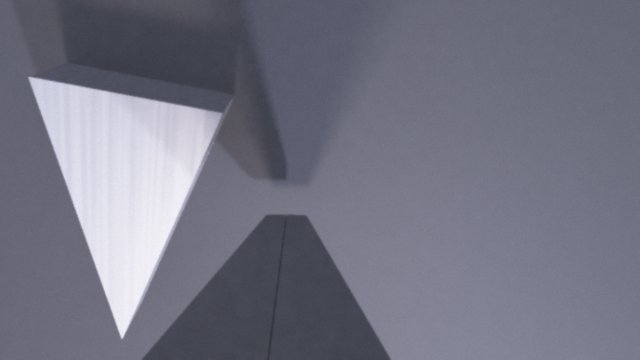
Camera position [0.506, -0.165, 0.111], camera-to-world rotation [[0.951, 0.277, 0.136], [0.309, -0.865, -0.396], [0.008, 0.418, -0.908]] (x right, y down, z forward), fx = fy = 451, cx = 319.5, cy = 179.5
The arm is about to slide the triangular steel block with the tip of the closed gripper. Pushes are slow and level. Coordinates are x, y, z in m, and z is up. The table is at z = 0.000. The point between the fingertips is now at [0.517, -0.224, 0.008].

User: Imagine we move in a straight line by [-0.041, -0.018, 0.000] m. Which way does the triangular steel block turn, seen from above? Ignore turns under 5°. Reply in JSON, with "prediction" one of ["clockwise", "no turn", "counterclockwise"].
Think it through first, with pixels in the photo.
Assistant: The push goes from [286, 220] to [120, 237].
In the photo, it goes mostly left.
The center of mass is at [137, 176].
The push's line passes below the center of mass.
Pushing left, below the center of mass, turns it clockwise.
Answer: {"prediction": "clockwise"}
